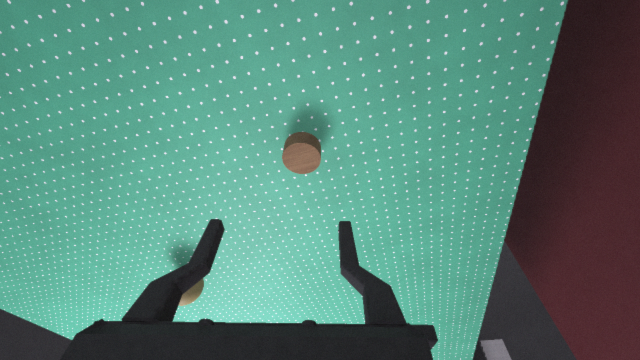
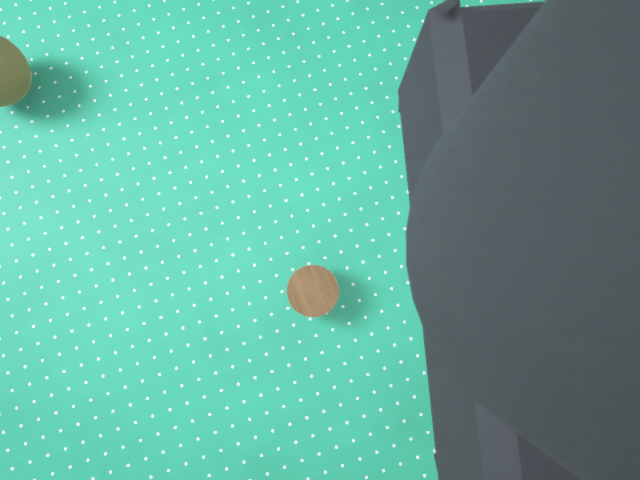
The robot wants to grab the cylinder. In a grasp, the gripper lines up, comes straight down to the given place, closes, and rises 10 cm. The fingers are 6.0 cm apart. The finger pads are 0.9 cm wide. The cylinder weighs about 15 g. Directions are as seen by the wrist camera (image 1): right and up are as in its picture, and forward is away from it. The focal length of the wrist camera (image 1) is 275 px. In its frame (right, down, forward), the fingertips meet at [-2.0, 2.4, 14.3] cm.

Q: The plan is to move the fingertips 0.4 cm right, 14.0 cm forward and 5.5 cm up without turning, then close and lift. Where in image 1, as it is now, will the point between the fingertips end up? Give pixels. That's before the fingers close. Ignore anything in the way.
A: [303, 150]

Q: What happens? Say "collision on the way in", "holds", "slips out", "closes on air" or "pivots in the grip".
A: holds

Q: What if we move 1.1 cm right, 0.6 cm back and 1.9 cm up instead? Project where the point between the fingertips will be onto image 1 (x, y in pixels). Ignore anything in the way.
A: [300, 189]

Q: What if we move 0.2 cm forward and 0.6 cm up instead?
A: [281, 213]

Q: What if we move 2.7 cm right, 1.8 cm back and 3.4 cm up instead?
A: [334, 158]

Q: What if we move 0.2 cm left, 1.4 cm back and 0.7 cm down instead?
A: [272, 246]

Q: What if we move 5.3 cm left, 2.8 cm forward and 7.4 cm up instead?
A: [202, 98]

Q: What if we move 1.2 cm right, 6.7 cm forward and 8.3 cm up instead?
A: [308, 103]

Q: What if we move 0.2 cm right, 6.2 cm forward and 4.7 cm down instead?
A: [296, 275]

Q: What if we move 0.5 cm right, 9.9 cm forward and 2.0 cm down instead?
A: [302, 229]
